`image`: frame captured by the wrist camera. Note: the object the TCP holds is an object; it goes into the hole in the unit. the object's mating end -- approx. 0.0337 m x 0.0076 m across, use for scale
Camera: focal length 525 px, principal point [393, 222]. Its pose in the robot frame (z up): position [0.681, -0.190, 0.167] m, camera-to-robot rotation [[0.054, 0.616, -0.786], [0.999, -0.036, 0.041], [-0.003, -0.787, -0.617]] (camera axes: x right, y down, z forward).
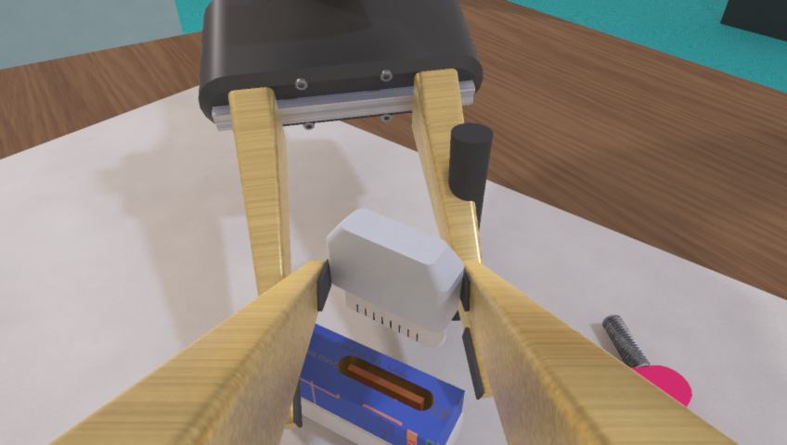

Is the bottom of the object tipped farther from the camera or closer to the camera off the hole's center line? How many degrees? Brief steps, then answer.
If it were straight, the object would be seen about 42° from end-on
It's seen about 38° from end-on
Its top leans 42 - 38 = 4° closer to the camera, so its bottom points farther from the camera
=> farther, 4 degrees

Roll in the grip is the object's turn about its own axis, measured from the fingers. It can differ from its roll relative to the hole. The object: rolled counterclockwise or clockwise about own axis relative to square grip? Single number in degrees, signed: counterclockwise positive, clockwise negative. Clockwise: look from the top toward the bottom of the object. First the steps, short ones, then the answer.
Across its bottom, its midline runs from [347, 295] to [443, 342]
Square in the fingers, that would run from [337, 318] to [449, 318]
So it's rolled about 31° clockwise
=> -31

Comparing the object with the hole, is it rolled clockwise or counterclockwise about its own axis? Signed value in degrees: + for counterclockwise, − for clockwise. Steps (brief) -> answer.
Across its bottom, its midline runs from [347, 295] to [443, 342]
Matched to the hole, that would run from [346, 297] to [444, 340]
So it's rolled about 2° clockwise
=> -2

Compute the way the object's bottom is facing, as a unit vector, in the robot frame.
[-0.07, 0.00, -1.00]

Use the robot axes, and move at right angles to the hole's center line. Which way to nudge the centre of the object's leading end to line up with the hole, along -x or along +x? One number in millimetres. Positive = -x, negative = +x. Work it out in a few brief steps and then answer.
Move right ≈ -3.0 mm, along [0.04, 1.00, 0.00]
Move farther from the camera ≈ -4.9 mm, along [-1.00, 0.04, 0.00]
x: -3.0 × 0.04 + -4.9 × -1.0 = 4.8 mm
=> -4.8

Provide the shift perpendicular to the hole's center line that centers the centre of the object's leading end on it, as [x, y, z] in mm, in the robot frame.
[4.8, -3.2, 0.0]

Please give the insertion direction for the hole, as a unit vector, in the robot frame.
[0.00, 0.00, -1.00]

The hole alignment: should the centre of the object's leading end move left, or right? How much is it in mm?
left, 3.0 mm

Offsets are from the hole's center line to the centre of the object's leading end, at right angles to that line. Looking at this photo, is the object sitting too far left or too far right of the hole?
It's sitting too far right.

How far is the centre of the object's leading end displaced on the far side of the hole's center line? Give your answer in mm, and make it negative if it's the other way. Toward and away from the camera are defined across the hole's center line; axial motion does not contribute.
+4.9

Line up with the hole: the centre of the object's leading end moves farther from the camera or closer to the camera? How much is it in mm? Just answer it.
closer, 4.9 mm
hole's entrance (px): [384, 381]
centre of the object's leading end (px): [393, 318]
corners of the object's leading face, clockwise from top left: [354, 287], [449, 333], [436, 352], [340, 304]
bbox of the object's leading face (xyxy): [340, 287, 449, 352]
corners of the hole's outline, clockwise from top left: [346, 352], [437, 394], [426, 414], [333, 369]
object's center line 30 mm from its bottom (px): [393, 246]
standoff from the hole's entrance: 24.3 mm
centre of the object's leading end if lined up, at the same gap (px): [383, 331]
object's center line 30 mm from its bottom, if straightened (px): [393, 241]
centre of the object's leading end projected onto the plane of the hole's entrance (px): [393, 368]
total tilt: 4 degrees
